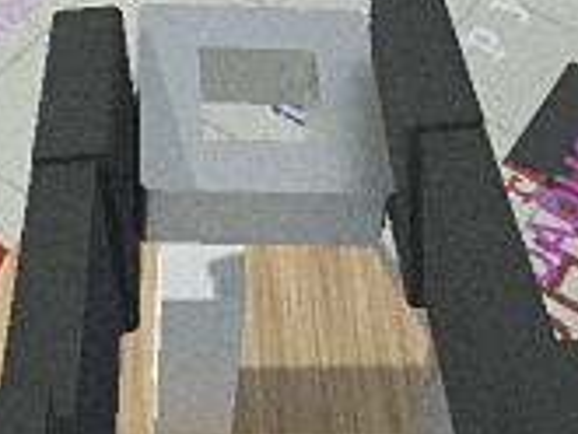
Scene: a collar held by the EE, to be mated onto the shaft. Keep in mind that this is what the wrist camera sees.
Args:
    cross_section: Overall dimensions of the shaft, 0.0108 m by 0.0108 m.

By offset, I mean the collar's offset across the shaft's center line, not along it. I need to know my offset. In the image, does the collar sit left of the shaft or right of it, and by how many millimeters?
Right of it, 4 mm

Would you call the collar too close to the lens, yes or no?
Yes

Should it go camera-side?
No.
